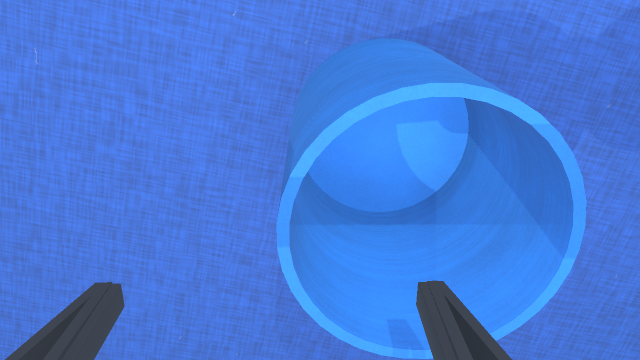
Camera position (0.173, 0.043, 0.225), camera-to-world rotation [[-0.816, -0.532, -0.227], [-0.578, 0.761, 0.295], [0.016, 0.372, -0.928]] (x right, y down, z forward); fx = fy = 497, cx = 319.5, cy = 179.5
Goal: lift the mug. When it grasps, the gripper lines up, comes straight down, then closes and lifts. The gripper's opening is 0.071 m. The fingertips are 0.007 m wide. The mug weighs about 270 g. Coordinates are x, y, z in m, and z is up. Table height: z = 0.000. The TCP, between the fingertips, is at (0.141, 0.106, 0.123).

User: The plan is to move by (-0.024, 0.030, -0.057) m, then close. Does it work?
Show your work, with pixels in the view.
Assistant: Open fingertips: (198, 291) and (386, 290)
Their height above the table: 0.066 m
Way in: a finger hits the mug at (409, 349).
Answer: No.
